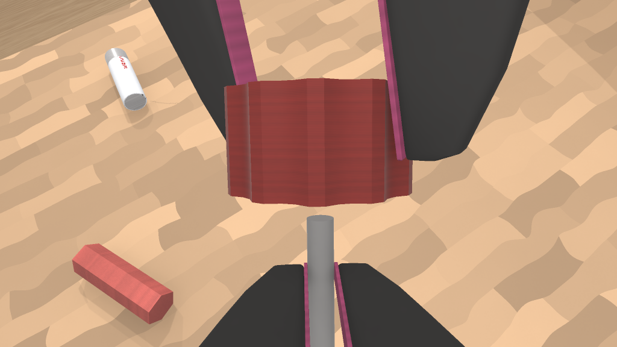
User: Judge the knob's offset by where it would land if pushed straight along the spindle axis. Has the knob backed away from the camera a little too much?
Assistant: No
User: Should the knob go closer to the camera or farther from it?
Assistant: Farther
